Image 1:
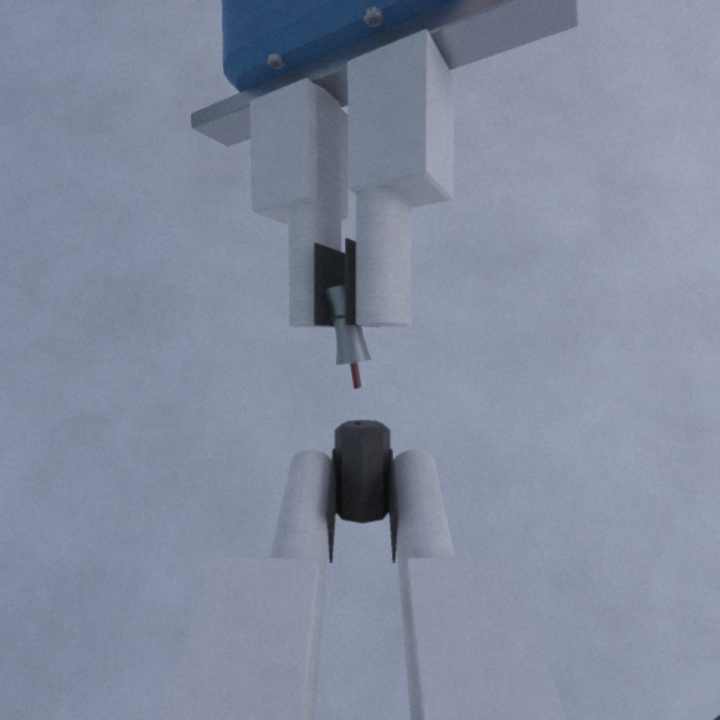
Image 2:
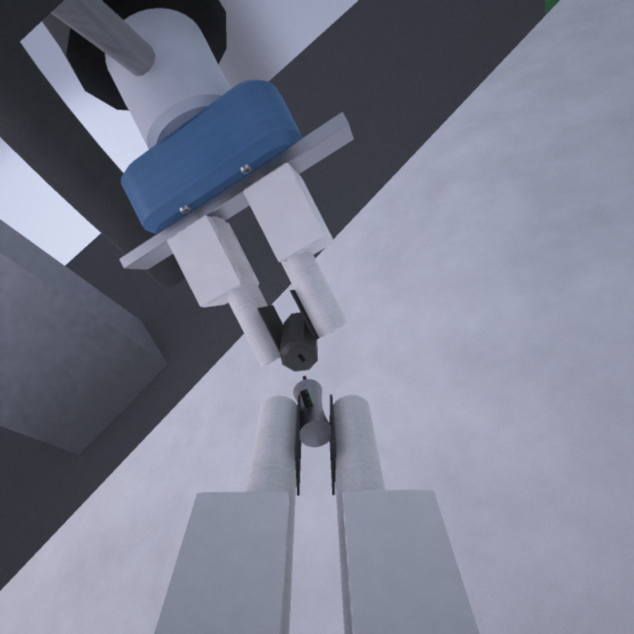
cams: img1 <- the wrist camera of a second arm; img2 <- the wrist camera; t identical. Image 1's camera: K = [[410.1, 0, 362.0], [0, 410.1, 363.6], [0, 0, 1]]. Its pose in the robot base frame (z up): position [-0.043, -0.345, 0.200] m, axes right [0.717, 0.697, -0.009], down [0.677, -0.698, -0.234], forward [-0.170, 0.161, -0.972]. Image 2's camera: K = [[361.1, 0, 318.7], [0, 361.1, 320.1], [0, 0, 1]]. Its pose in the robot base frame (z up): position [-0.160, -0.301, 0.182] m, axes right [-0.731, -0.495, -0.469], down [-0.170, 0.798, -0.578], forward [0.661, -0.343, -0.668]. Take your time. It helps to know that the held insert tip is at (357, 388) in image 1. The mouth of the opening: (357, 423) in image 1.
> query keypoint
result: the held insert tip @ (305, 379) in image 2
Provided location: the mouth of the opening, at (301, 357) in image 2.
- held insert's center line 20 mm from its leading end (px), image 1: (348, 326)
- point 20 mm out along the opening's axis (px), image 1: (357, 359)
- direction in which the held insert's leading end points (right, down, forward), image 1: [0.15, 0.99, 0.04]
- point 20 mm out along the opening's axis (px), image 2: (300, 388)
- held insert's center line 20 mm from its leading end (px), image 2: (311, 410)
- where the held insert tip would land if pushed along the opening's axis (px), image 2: (305, 363)
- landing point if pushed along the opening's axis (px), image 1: (357, 421)

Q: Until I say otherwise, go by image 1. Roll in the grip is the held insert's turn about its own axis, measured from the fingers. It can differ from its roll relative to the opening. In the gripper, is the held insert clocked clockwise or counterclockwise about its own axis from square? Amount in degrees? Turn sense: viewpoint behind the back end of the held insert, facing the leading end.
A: Can't tell exactly from this view: somewhere between 1° clockwise and 30° counterclockwise. I'd look again from closer, or from another side.

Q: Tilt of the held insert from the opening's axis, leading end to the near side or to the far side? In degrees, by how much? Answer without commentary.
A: 0°

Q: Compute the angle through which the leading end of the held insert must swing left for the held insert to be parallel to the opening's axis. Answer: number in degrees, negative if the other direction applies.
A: 9

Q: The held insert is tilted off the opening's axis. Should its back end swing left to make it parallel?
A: no

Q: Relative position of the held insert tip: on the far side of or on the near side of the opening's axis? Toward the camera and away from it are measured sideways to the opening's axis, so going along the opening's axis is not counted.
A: far side

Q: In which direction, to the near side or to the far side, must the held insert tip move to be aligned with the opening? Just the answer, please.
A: near side

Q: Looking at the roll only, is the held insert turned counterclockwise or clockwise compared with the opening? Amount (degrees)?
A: Unclear from this view: probably between 39° clockwise and 8° clockwise. A closer look or another angle would help.
